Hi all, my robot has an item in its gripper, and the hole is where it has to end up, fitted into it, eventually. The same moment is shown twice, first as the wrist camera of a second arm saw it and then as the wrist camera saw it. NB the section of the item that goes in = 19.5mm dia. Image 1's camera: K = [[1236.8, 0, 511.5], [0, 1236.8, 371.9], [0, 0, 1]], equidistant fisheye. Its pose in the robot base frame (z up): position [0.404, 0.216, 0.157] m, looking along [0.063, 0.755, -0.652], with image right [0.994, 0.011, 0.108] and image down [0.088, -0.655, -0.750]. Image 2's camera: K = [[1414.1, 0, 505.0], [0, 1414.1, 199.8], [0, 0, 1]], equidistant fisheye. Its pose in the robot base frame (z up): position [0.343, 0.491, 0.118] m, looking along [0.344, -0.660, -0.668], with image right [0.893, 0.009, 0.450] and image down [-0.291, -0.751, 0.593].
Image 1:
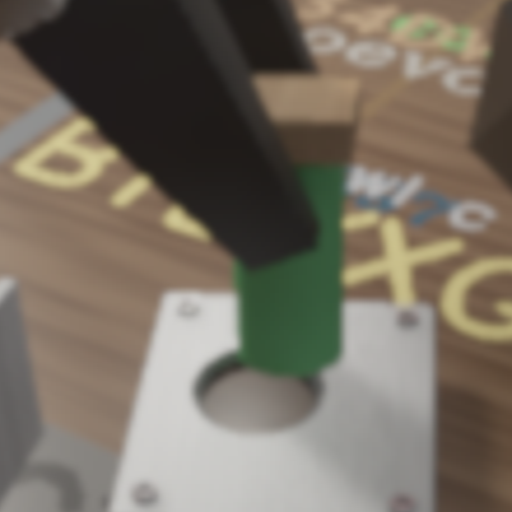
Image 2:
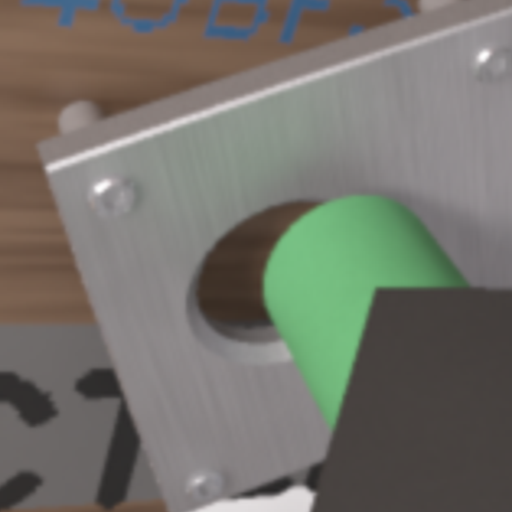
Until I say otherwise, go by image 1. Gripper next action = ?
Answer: Swing the item's tail end 10.4° towards the camera, pivoting on its tip. Move the item 6.1 mm left and 3.6 mm towards the camera. Then push it straight in.
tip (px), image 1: (291, 349)
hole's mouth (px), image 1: (258, 388)
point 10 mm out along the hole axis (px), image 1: (256, 346)
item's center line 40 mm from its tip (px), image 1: (287, 138)
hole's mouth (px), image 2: (288, 284)
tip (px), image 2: (350, 274)
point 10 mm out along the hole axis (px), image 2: (320, 343)
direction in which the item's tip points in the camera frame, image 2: [-0.41, -0.46, 0.79]
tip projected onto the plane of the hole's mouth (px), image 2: (329, 240)
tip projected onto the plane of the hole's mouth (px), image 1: (291, 374)

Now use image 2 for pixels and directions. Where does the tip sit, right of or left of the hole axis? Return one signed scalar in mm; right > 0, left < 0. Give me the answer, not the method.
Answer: 6.5
